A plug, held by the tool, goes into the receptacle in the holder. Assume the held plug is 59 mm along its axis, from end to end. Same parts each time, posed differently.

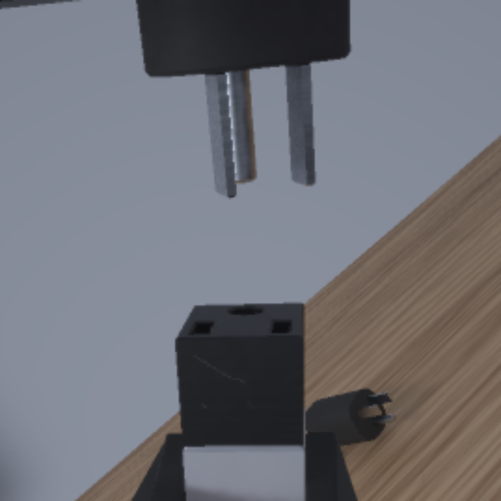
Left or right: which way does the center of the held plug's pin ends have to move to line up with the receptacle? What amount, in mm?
2.5 mm left
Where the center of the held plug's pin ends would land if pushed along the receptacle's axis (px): (258, 312)
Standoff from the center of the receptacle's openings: 20.6 mm

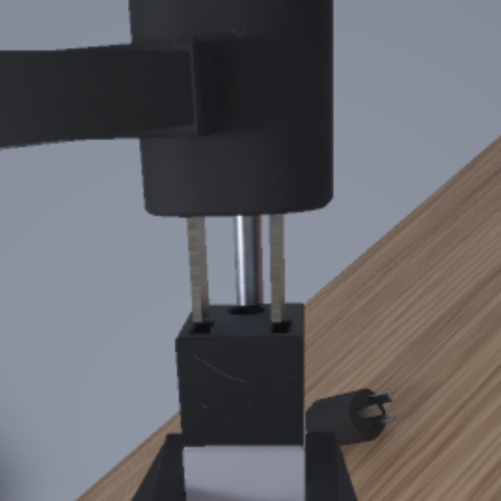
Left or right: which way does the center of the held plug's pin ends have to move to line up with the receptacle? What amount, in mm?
0.2 mm left
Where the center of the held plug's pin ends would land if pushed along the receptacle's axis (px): (244, 314)
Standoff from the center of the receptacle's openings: 0.3 mm

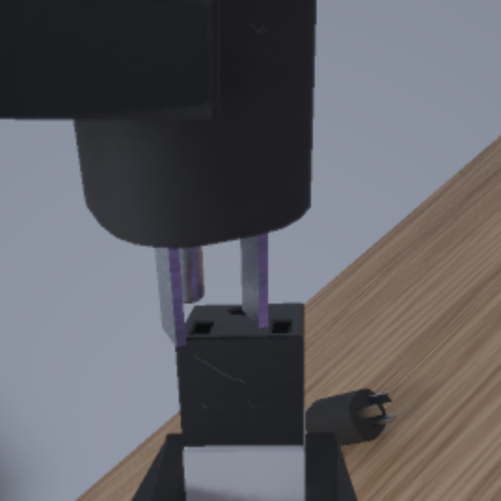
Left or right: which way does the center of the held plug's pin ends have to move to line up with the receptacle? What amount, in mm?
6.4 mm right
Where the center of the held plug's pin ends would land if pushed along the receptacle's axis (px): (204, 339)
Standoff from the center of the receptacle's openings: 3.9 mm

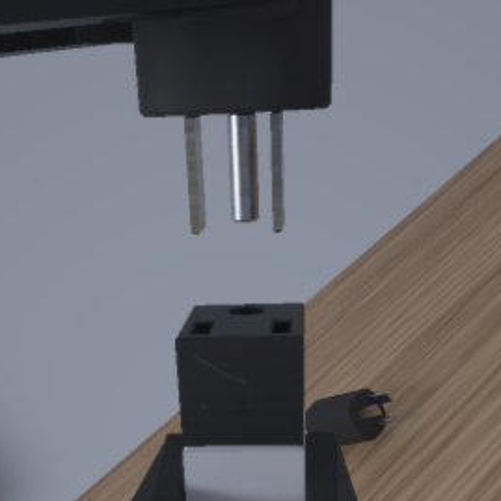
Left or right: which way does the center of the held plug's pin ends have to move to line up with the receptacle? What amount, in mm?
0.3 mm left
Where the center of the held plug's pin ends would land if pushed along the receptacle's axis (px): (245, 312)
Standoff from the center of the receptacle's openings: 14.3 mm

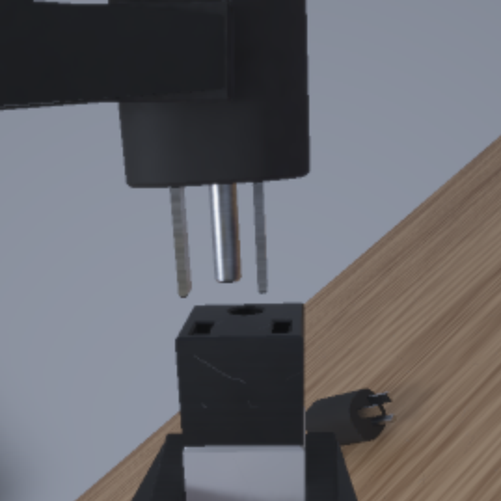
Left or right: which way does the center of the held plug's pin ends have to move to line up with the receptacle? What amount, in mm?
2.7 mm right
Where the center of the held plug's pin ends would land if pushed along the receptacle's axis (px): (227, 312)
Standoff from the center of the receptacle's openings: 4.4 mm

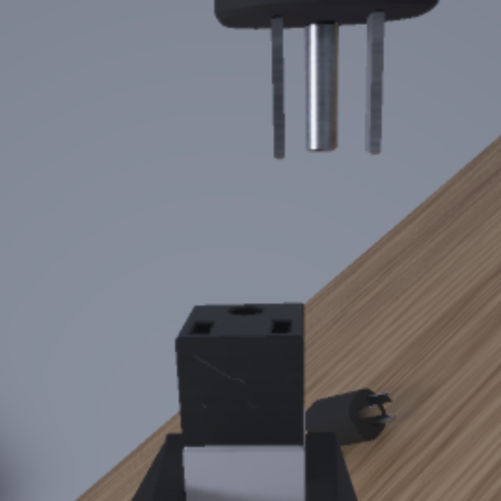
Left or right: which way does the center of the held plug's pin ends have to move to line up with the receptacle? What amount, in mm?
12.8 mm left
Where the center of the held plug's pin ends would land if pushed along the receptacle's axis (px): (323, 328)
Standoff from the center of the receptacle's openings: 25.7 mm

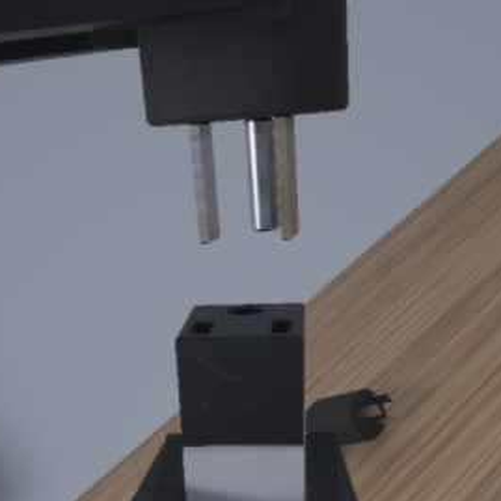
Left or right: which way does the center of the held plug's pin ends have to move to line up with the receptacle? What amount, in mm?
2.7 mm left
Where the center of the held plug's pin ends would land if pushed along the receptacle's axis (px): (260, 318)
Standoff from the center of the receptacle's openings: 13.5 mm

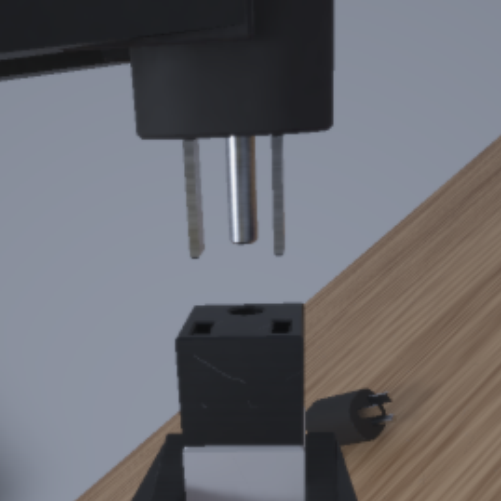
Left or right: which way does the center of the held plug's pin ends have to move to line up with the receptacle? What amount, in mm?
0.0 mm
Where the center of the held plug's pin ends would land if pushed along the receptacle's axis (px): (243, 318)
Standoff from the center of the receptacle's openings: 11.5 mm
